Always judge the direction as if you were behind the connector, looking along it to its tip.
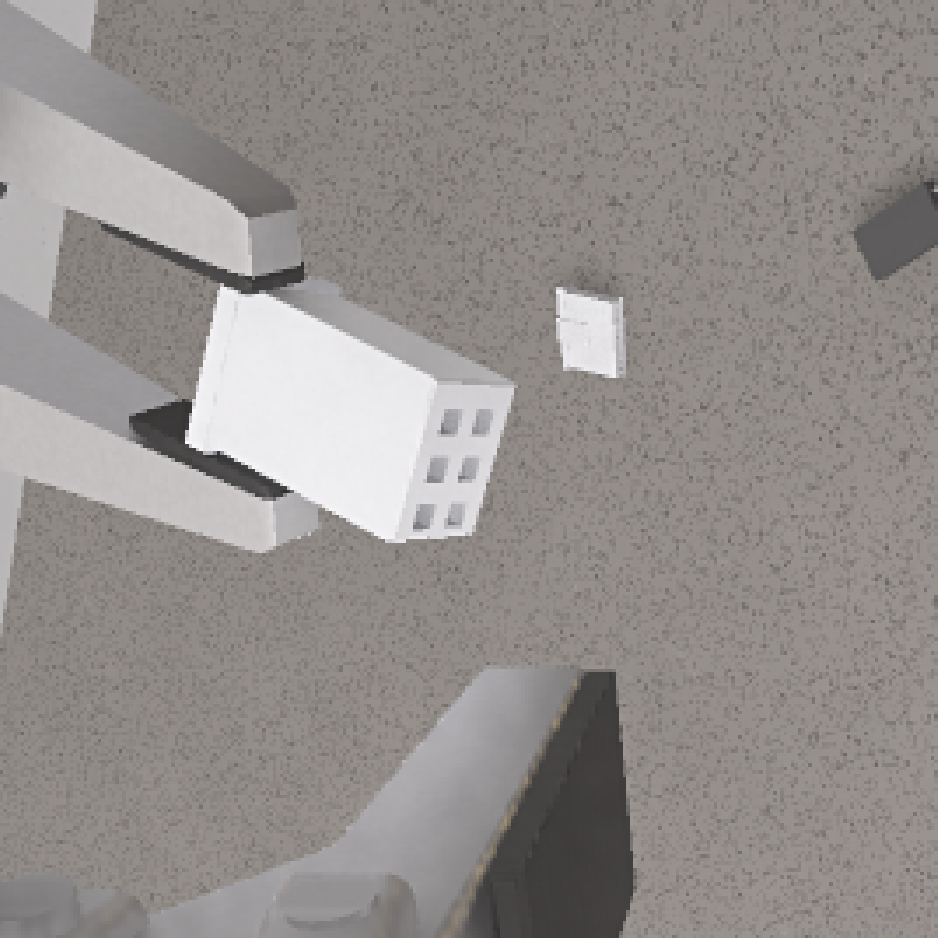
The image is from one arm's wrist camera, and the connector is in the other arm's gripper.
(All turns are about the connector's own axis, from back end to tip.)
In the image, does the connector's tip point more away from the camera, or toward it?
Toward

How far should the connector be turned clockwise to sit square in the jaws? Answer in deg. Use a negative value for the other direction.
19
